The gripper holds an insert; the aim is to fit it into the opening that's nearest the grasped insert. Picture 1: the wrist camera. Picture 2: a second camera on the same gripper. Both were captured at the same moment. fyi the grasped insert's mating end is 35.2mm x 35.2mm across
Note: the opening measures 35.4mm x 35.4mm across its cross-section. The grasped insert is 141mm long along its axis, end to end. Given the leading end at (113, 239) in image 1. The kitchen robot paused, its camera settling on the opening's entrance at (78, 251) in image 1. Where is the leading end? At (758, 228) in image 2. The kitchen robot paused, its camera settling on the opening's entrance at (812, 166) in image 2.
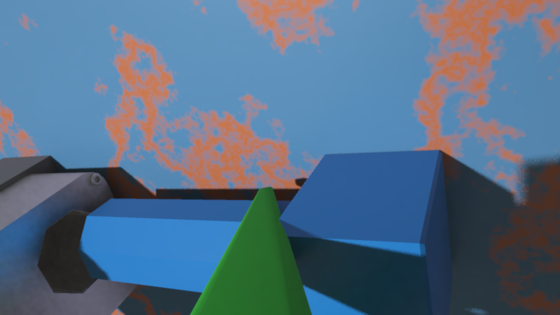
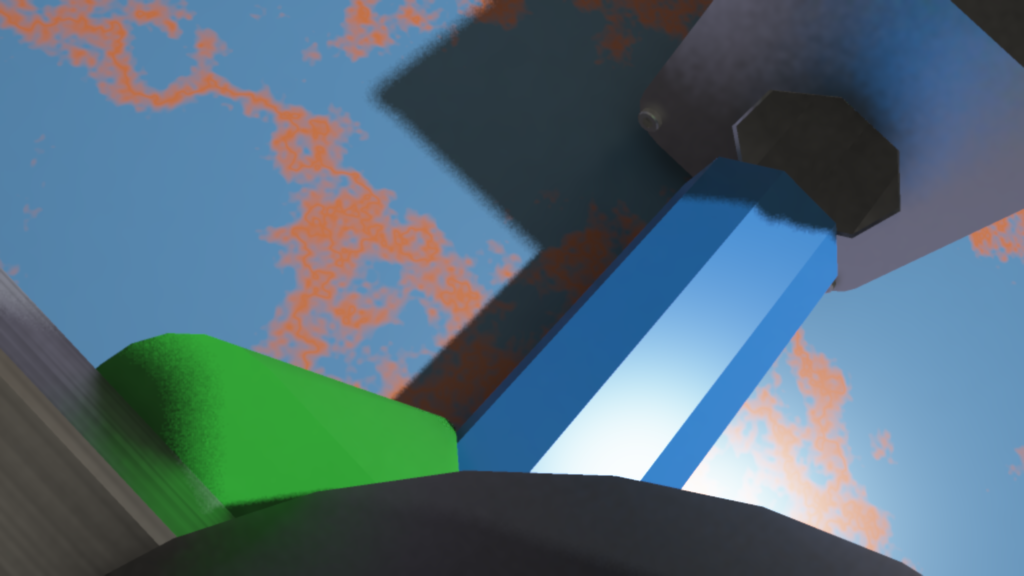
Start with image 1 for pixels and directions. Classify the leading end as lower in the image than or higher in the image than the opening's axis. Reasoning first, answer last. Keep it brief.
Leading end at (113, 239), opening at (78, 251)
Gap along the axis ≈ 15.0 mm
Pushed straight in, it lands at (90, 238)
Its miss has a component of 14.3 px up in the image
Scale that way ≈ 2.22 px/mm
Offset = 14.3 / 2.22 = 6.4 mm
Answer: higher

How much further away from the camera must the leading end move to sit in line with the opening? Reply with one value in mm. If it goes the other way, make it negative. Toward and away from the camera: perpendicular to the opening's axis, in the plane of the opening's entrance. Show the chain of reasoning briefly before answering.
Image 1: leading end at (113, 239), opening at (78, 251)
Image 2: leading end at (758, 228), opening at (812, 166)
Let g be the gap along the axis, d the offset away from image 1's camera, and s the offset downward in image 1
s ≈ -6.5 mm
In image 1 it looks 13.8 mm out along the axis: 0.63 g + 0.78 d + 0.02 s = 13.8
In image 2 it looks -0.7 mm across the axis (right is positive): -0.8 d - 0.6 s = -0.7
Solving: g = 15.0 mm, d = 5.7 mm
Answer: -5.7
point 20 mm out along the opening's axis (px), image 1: (109, 254)
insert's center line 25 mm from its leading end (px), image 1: (155, 242)
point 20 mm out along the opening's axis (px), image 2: (765, 224)
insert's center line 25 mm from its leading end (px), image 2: (695, 304)
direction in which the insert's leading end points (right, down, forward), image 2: [0.64, -0.65, 0.41]
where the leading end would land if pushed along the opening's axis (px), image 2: (792, 186)

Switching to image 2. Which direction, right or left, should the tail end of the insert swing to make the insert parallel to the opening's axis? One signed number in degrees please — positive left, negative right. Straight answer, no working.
0
